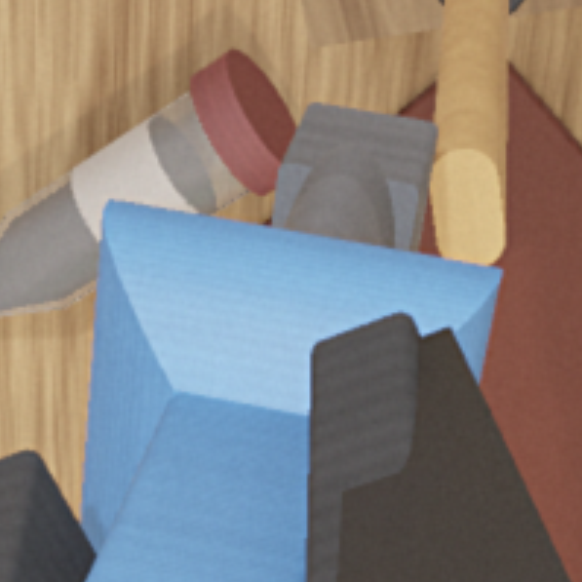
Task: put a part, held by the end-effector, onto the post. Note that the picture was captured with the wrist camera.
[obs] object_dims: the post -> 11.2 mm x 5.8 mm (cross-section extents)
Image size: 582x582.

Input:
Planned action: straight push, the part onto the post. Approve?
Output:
Not yet. Swing the part's back end 5° right, pivoting on its leading end. Turn it 17° counterclockwise, as seen from its back end. Shift the part 9.2 mm right and 1.3 mm away from the camera. Then guide it straight on.

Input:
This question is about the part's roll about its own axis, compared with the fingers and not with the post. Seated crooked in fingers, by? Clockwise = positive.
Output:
+30°

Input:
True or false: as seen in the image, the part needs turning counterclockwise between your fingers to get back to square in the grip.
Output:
True

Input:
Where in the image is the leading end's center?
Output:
(359, 203)

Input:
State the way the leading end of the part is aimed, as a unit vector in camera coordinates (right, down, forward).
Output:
[0.23, -0.60, 0.76]

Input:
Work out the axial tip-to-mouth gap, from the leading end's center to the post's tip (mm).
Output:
2.8

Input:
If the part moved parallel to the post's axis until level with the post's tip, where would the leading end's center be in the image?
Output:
(361, 189)
